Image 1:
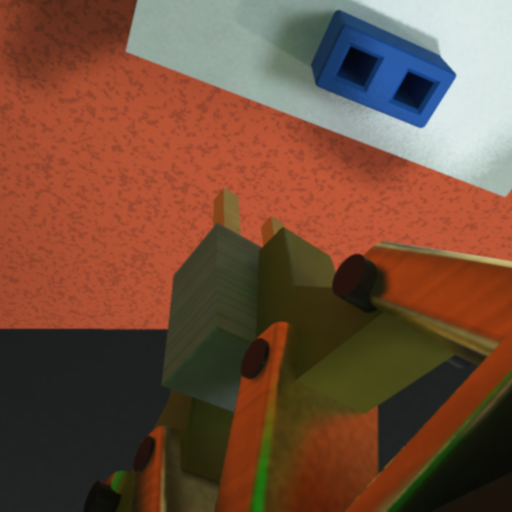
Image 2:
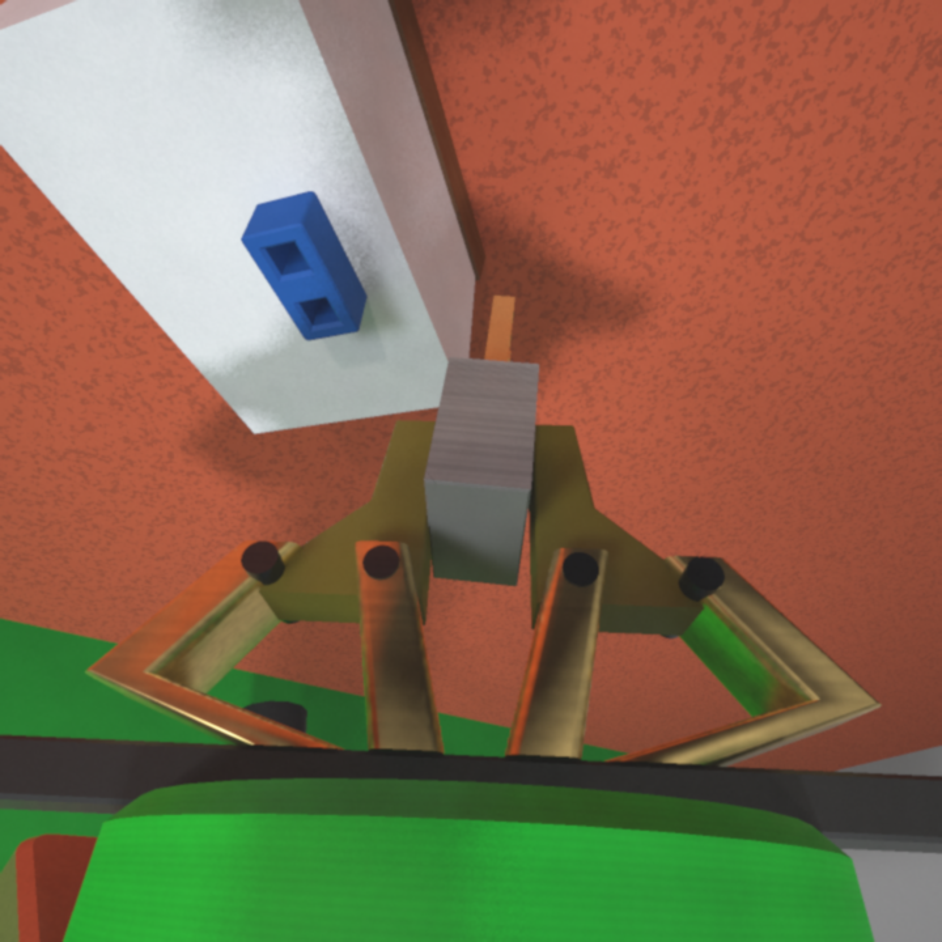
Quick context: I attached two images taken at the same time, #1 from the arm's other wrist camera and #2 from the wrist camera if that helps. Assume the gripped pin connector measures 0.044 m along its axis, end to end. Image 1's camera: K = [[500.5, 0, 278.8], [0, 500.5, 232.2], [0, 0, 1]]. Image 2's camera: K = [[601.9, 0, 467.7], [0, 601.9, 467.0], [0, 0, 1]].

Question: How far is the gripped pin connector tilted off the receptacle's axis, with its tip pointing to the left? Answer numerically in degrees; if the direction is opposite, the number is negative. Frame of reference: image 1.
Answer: 4.3

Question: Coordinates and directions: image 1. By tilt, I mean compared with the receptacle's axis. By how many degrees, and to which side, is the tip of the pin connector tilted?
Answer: 4.3° to the left

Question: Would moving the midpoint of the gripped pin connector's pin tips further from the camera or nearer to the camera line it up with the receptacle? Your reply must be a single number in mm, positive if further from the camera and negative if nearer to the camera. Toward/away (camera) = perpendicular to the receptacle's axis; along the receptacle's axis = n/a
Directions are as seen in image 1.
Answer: -20.4

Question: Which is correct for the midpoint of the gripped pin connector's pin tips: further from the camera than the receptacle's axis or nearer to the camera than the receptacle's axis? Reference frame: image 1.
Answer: Further

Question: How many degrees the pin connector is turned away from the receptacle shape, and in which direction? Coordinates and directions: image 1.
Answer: 15.5° clockwise

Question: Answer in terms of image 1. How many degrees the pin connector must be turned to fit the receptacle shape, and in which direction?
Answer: 15.5° counterclockwise
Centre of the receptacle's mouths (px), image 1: (386, 80)
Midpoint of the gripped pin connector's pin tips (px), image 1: (249, 212)
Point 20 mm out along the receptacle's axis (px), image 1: (412, 126)
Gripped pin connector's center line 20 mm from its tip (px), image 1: (255, 274)
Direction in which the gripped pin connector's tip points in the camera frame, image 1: [-0.10, -0.58, 0.81]
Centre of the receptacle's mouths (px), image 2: (303, 289)
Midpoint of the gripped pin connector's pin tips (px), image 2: (502, 332)
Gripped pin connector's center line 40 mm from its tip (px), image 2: (479, 513)
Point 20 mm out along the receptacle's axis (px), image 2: (277, 367)
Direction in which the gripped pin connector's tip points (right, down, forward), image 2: [0.12, -0.78, 0.62]
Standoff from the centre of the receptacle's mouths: 4.5 mm
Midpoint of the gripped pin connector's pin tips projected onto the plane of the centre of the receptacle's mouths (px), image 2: (502, 315)
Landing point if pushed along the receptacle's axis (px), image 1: (250, 200)

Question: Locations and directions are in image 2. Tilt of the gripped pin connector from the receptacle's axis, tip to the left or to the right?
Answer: Right

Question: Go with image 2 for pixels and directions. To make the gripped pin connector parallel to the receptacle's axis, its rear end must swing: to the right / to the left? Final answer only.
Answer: Right

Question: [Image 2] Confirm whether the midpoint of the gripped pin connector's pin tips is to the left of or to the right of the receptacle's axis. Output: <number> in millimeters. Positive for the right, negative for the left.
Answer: 36.7

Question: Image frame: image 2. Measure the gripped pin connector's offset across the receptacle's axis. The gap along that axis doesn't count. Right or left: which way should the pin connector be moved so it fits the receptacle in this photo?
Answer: left
